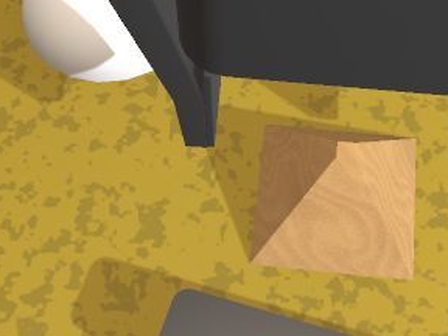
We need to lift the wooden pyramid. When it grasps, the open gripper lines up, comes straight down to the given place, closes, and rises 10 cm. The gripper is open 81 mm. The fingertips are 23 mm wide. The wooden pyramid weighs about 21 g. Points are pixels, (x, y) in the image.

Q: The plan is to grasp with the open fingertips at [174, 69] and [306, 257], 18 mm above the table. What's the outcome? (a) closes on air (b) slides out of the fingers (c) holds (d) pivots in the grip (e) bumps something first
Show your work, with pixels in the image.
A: Way in: clear.
The fingers overlap it by 5 mm from their tips.
They meet a corner or a slope.
That's too steep for friction to hold.
Answer: b
